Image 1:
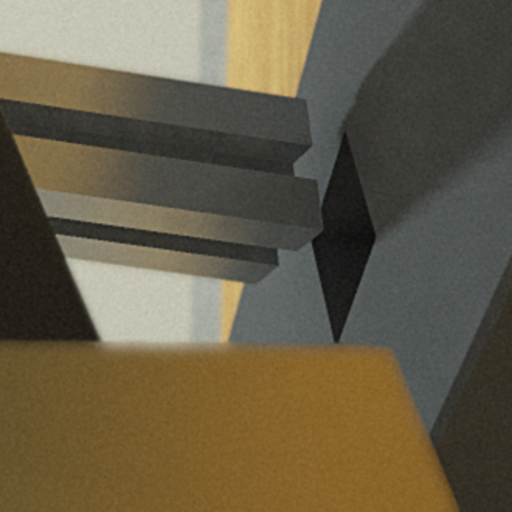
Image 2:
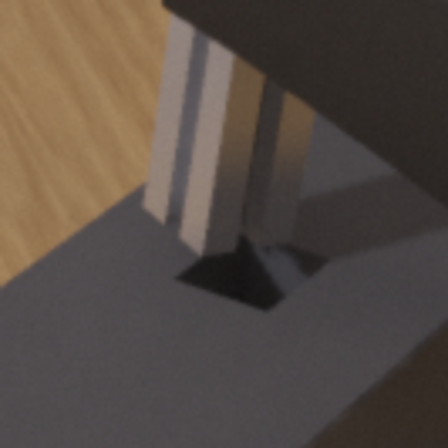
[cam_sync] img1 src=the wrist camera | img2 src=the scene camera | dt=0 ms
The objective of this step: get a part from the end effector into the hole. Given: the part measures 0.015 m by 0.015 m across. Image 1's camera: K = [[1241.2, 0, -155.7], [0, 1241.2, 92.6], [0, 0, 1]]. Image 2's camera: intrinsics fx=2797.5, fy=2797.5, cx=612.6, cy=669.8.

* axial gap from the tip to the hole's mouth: 5.2 mm
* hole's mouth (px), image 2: (253, 269)
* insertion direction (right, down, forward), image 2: [-0.02, 0.76, 0.65]
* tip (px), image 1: (280, 193)
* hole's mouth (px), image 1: (340, 238)
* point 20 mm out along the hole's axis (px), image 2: (244, 143)
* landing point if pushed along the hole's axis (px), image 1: (331, 197)
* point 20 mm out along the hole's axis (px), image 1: (142, 221)
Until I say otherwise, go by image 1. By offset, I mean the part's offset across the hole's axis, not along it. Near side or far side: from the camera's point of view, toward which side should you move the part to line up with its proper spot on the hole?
Near side
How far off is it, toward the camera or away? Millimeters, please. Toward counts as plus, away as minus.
-4.2 mm
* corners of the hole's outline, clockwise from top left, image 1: (345, 129), (376, 237), (335, 349), (310, 239)
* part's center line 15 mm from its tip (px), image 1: (146, 173)
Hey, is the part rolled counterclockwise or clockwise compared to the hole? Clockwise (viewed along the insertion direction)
clockwise
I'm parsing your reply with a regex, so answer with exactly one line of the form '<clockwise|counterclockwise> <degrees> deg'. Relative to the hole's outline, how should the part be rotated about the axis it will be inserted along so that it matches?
counterclockwise 21.1 deg
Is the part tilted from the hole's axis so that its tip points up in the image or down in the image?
down
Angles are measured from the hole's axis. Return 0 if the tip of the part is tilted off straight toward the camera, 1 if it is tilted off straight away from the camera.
1
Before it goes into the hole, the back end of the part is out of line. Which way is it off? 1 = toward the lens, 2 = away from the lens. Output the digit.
1
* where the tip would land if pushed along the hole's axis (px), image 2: (219, 256)
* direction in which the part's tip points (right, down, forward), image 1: [0.98, 0.15, 0.11]
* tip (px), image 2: (217, 224)
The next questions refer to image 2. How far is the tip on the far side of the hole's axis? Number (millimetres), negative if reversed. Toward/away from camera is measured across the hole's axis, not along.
3.8
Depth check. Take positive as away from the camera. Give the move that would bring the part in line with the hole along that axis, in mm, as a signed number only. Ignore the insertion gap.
-3.8
